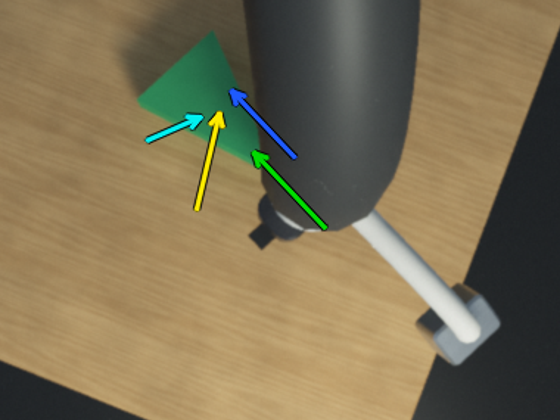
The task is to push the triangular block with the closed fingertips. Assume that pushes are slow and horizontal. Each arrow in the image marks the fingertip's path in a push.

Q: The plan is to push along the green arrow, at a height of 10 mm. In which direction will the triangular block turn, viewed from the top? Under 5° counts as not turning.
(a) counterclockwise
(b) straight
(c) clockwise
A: b
